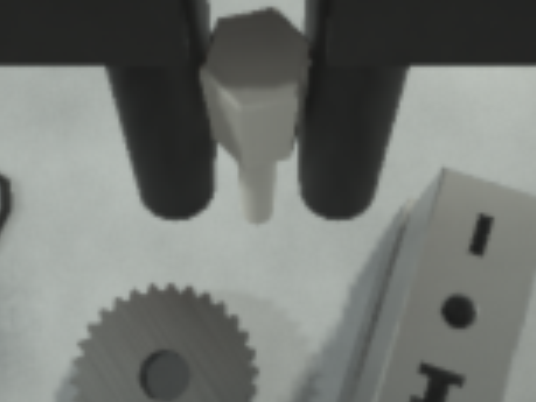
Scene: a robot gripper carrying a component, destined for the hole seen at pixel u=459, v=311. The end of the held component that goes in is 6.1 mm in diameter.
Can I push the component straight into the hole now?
Not yet. Shift the component 38 mm right and 18 mm toward the bottom of the picture. Then push it straight in.

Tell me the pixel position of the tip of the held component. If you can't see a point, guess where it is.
(257, 208)

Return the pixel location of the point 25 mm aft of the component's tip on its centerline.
(257, 170)

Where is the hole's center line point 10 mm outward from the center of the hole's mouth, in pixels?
(473, 305)

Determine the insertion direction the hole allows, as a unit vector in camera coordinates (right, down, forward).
[0.00, 0.21, 0.98]

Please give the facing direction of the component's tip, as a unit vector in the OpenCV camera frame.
[0.00, 0.21, 0.98]

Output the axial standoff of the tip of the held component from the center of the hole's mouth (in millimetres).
6

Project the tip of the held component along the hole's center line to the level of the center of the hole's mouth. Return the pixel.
(257, 216)
